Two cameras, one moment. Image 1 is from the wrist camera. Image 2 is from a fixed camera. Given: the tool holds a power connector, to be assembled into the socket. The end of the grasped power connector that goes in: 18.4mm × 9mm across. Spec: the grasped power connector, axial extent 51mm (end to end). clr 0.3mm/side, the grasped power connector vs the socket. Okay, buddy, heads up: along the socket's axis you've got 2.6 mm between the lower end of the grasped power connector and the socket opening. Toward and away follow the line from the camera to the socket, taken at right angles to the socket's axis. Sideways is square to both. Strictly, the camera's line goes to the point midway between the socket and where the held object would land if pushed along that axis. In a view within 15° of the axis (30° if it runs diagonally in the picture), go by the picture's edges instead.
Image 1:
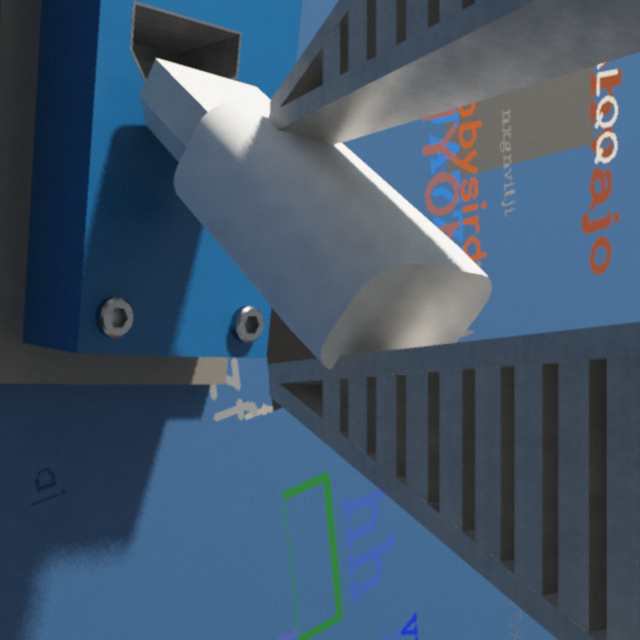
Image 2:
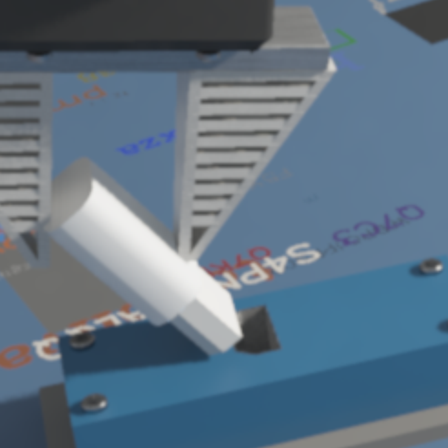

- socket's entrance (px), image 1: (186, 55)
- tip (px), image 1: (193, 102)
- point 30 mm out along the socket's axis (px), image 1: (343, 8)
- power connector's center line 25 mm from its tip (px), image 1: (283, 195)
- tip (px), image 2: (221, 328)
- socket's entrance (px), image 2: (251, 331)
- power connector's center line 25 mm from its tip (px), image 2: (148, 264)
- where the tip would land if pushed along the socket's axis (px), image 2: (222, 337)
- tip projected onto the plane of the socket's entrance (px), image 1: (182, 105)

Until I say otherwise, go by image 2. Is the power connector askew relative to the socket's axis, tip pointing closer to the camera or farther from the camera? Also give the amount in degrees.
3° farther

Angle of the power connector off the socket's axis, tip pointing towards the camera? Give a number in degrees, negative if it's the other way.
-3

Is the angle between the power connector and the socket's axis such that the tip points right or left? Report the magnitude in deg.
34° right

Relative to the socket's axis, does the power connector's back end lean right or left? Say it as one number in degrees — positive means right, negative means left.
-34

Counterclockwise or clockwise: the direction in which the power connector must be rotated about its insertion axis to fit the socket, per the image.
counterclockwise

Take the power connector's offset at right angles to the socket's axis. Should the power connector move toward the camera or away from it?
away

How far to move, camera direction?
0.6 mm away from the camera.
